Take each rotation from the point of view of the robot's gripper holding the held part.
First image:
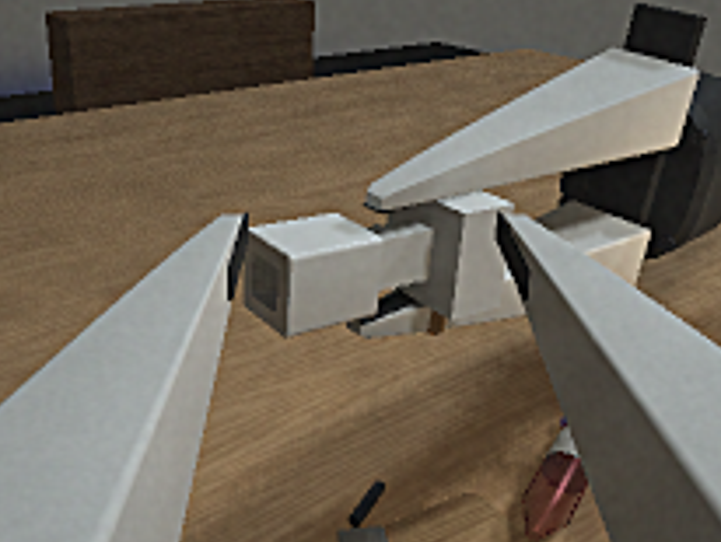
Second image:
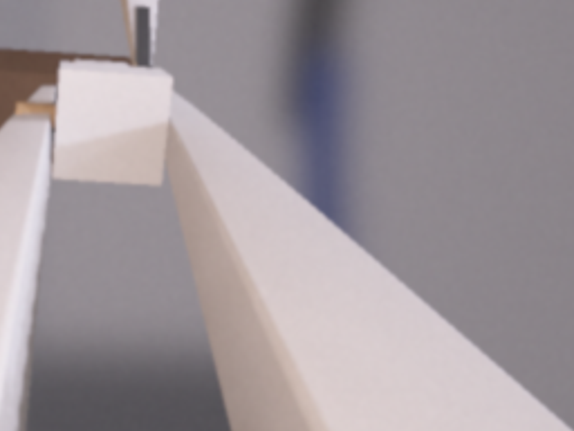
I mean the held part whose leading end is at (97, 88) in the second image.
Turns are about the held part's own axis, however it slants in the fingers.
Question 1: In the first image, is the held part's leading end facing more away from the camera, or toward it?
Toward
